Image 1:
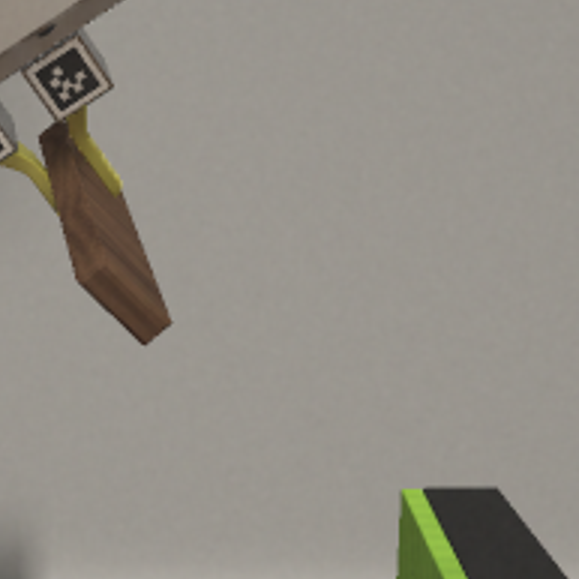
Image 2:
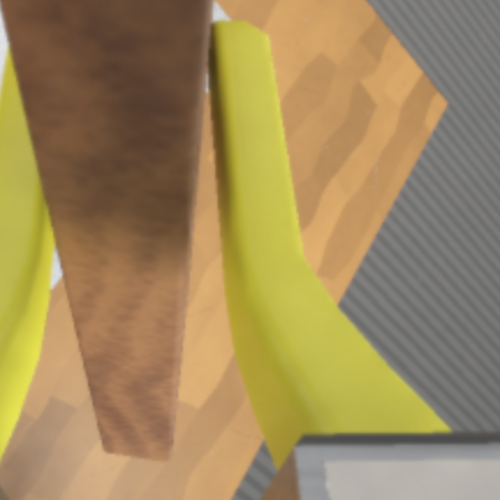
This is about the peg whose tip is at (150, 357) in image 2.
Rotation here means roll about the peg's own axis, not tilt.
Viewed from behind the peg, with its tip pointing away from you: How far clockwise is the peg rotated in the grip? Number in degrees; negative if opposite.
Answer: 8
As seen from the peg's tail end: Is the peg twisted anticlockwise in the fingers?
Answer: no
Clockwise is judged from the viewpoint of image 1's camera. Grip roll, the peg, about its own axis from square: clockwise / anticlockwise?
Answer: anticlockwise
